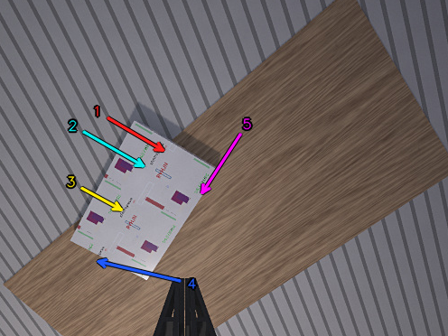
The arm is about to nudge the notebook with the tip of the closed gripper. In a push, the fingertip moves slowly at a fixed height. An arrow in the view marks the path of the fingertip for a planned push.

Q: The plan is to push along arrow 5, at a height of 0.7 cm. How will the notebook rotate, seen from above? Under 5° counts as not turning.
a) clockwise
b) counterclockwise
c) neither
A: a
